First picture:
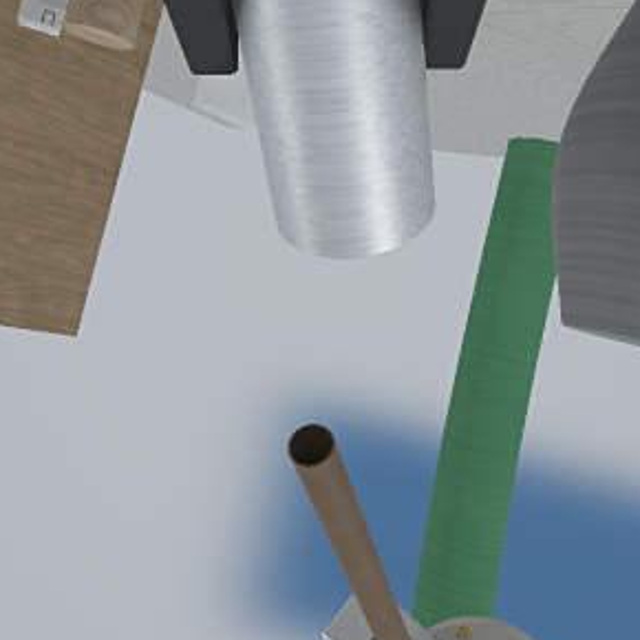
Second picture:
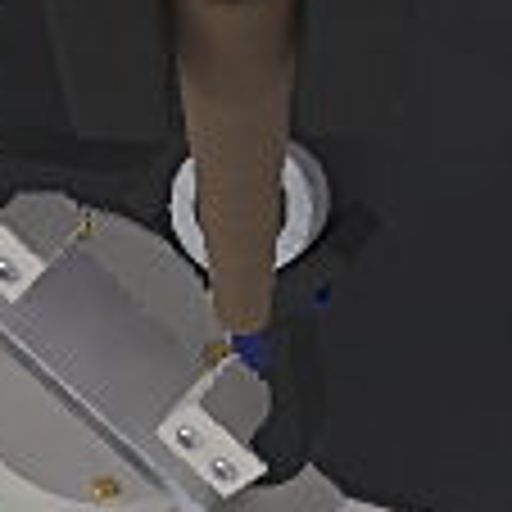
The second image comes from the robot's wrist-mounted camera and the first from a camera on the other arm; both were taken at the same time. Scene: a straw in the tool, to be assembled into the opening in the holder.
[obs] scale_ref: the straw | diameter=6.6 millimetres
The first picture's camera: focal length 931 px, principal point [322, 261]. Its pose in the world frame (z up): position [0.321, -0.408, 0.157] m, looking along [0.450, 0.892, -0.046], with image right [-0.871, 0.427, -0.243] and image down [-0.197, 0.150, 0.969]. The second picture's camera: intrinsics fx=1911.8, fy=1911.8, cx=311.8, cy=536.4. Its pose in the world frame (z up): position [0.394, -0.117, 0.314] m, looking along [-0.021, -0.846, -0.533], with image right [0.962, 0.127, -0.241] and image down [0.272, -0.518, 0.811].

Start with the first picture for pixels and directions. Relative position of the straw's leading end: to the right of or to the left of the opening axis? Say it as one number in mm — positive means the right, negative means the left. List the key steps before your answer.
Leading end at [311, 445], opening at [355, 212]
Gap along the axis ≈ 34.4 mm
Pushed straight in, it lands at [268, 244]
Its miss has a component of 90.9 px to the left
Scale that way ≈ 8.61 px/mm
Offset = 90.9 / 8.61 = 10.6 mm
Final answer: -10.6
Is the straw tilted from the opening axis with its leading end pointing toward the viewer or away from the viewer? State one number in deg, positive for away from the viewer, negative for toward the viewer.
-12
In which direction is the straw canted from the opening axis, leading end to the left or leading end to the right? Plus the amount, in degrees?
5° left
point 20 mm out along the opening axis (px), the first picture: [372, 337]
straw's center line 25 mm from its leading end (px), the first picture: [342, 520]
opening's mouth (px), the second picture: [240, 206]
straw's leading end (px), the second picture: [242, 306]
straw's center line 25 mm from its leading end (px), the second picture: [241, 276]
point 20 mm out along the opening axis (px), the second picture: [222, 211]
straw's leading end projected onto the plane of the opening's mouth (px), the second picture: [271, 285]
